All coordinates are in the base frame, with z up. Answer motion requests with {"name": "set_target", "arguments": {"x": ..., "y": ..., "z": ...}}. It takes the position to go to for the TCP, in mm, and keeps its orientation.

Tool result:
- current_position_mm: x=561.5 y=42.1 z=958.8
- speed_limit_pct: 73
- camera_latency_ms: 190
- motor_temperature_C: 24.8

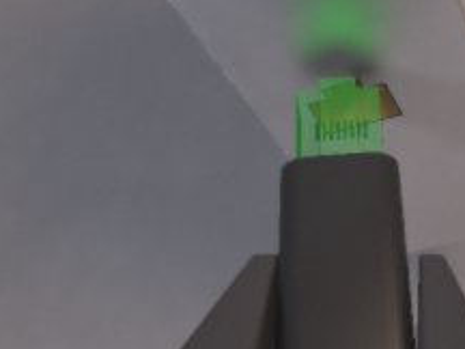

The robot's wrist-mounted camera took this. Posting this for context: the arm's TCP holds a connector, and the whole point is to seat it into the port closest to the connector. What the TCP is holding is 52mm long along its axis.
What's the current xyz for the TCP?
x=561.5 y=42.1 z=958.8
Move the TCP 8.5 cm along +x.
{"name": "set_target", "arguments": {"x": 646.5, "y": 42.1, "z": 958.8}}
